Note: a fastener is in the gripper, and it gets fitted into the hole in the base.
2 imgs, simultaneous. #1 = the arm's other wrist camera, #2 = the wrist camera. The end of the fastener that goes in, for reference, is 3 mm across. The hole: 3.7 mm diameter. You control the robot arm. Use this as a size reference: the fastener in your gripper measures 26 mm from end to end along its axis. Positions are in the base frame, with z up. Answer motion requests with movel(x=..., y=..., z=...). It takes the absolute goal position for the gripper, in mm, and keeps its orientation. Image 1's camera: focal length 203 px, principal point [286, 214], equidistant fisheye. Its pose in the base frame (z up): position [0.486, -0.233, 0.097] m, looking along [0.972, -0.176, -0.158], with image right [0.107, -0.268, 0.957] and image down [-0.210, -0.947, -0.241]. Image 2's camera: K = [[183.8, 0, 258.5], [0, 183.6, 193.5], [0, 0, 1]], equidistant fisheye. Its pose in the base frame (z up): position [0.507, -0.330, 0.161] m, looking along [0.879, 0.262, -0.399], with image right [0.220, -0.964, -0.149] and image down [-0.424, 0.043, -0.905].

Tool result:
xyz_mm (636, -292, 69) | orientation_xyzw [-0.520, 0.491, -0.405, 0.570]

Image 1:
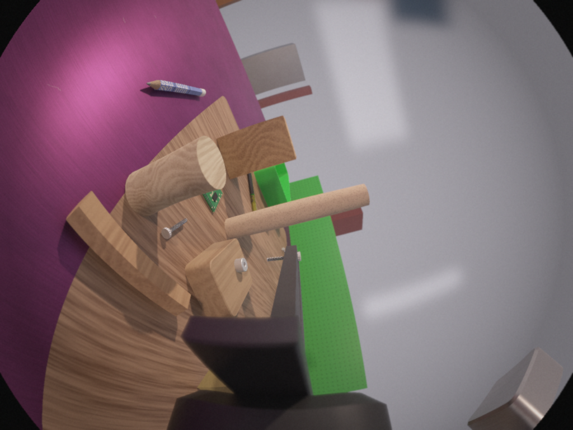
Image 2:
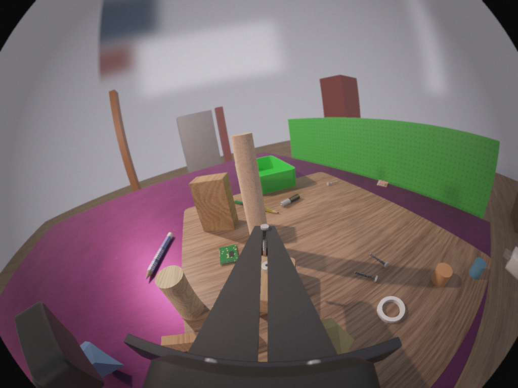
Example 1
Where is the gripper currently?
(636, -292, 69)
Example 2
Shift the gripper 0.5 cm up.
movel(x=636, y=-292, z=74)
